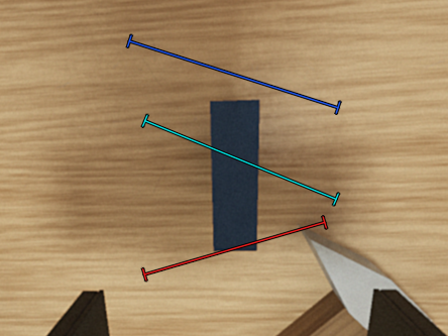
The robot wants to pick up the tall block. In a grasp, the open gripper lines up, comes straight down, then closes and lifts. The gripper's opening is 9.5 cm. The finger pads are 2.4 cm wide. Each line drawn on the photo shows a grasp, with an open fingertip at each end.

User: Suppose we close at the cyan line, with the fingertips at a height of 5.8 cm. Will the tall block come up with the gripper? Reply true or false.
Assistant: true
